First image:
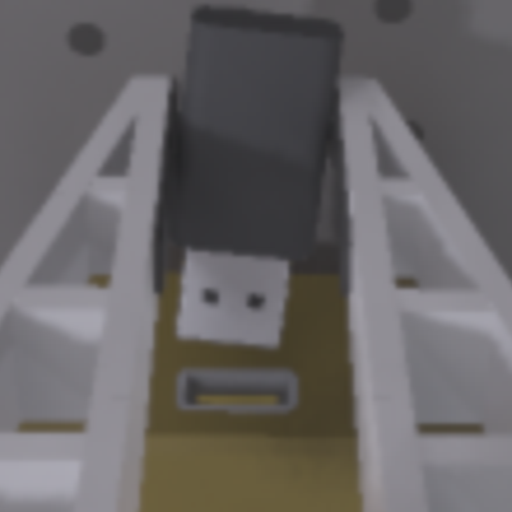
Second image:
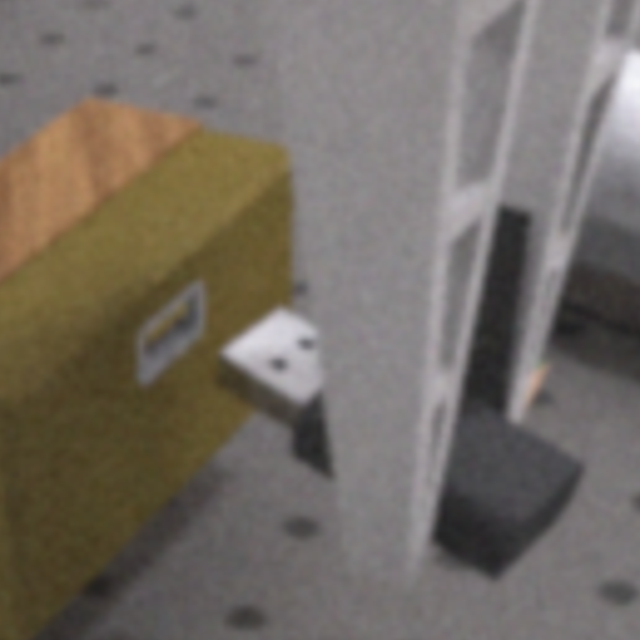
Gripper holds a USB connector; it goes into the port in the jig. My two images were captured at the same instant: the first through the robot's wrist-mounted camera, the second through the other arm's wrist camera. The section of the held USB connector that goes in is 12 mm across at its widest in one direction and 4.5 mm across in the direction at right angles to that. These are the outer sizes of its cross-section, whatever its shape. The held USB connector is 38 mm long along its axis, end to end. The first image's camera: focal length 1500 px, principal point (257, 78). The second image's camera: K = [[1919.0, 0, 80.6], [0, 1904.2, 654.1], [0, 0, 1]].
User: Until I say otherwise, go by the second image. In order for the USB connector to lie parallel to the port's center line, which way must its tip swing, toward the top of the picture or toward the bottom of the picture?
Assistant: down

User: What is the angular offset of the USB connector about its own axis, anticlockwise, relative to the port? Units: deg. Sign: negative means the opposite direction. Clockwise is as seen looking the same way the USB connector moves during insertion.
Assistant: 0.3

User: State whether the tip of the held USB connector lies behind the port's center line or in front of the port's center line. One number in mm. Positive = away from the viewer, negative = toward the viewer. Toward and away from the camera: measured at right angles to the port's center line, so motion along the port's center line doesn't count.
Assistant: 0.8

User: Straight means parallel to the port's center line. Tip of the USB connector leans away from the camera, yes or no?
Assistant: No

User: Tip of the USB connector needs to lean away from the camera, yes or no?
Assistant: Yes
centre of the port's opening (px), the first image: (237, 389)
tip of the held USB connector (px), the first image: (227, 334)
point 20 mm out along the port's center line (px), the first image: (237, 260)
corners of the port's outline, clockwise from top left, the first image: (186, 374), (288, 375), (289, 405), (184, 404)
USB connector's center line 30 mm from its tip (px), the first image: (258, 94)
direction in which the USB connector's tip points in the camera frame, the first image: [-0.12, 0.95, 0.29]
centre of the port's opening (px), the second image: (171, 332)
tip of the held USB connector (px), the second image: (246, 344)
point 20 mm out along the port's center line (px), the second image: (331, 373)
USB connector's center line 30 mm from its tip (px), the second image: (472, 481)
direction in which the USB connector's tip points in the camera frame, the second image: [-0.77, -0.54, 0.34]
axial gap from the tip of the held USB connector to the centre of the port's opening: 9.0 mm
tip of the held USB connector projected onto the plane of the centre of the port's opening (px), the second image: (176, 326)
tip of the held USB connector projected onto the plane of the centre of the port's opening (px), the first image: (227, 390)
